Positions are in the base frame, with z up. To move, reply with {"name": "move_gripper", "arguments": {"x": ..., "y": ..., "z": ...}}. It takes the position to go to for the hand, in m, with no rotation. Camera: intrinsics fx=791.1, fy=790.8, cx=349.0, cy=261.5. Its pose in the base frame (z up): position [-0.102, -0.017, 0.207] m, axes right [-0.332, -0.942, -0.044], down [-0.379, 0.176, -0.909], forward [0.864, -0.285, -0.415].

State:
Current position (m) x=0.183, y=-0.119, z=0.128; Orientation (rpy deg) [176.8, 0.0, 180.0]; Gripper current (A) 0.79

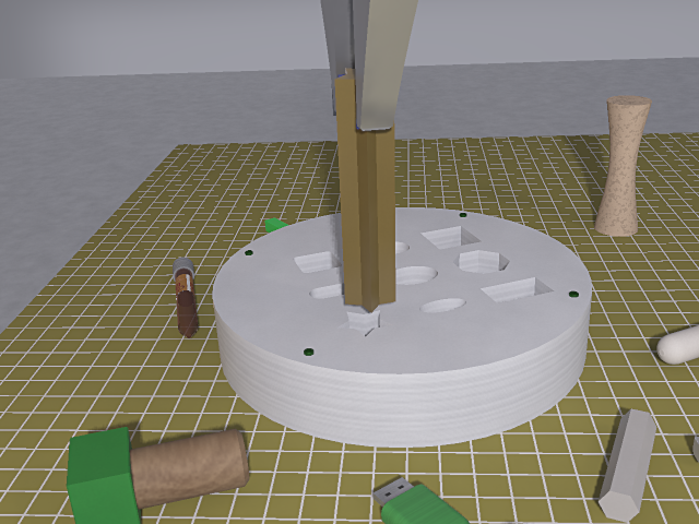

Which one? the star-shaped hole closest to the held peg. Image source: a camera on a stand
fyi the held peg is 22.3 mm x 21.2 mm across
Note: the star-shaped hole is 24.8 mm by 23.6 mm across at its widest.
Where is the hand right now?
x=0.183, y=-0.119, z=0.128
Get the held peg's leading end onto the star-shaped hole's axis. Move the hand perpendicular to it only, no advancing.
{"name": "move_gripper", "arguments": {"x": 0.180, "y": -0.115, "z": 0.128}}
